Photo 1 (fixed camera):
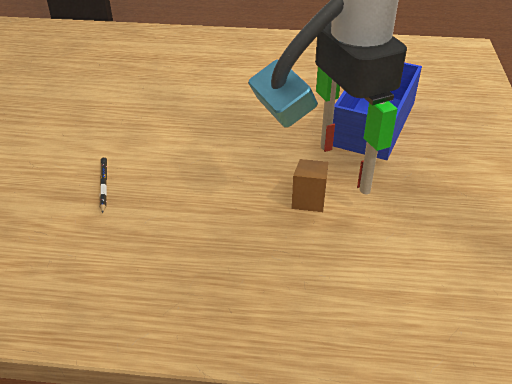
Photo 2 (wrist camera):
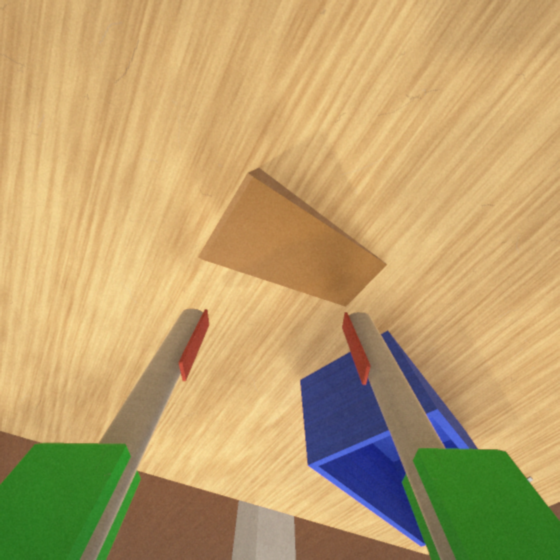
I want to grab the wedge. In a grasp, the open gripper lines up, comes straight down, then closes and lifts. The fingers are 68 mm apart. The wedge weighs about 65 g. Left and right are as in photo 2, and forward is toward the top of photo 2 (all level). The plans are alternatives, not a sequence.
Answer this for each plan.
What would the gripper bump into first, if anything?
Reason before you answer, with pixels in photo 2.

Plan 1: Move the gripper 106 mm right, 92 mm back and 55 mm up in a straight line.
Path of the gripper's tip: [276, 318] to [500, 547]
Height above the table: 26 mm to 82 mm
After 39 mm, a finger hits the tray at [420, 381].
Answer: The tray

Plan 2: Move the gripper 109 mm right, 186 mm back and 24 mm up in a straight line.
Path of the gripper's tip: [276, 318] to [420, 537]
Height above the table: 26 mm to 50 mm
After 36 mm, a finger hits the tray at [413, 419].
Answer: The tray
